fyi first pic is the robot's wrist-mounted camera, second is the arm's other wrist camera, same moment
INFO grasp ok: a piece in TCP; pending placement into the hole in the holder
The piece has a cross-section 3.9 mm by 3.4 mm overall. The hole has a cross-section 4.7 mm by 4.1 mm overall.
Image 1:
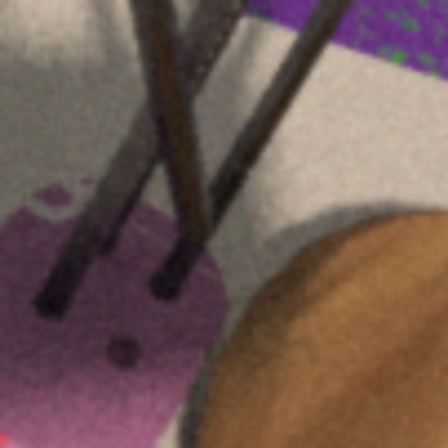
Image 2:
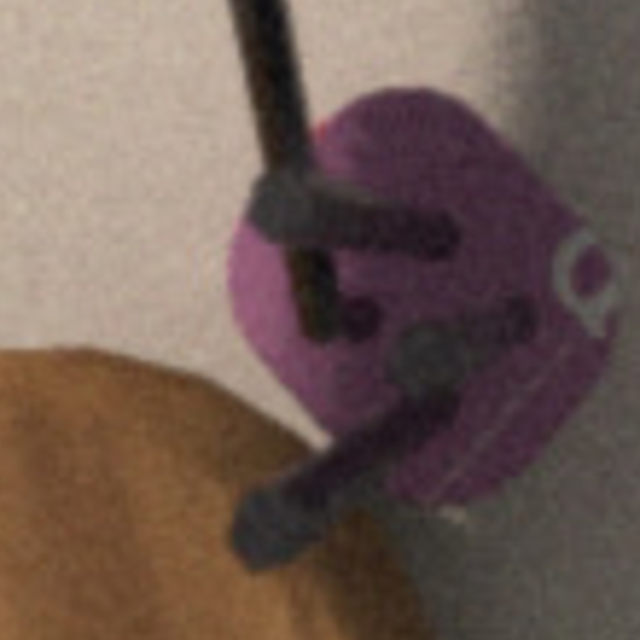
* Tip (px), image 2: [323, 326]
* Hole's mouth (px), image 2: [359, 319]
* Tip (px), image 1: [196, 229]
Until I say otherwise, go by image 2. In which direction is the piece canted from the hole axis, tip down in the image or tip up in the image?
Down
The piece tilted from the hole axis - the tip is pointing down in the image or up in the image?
Down
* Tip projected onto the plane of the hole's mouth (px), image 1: [124, 351]
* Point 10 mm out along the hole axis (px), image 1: [158, 292]
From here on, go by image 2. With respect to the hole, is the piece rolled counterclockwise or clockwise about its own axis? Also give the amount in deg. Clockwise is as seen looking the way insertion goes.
Can't tell exactly from this view: probably between 3° clockwise and 29° counterclockwise. A closer look or another angle would help.
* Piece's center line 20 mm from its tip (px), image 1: [174, 118]
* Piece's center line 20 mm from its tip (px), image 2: [294, 182]
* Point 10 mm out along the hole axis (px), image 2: [343, 321]
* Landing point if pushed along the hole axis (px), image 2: [359, 320]
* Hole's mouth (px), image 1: [123, 351]
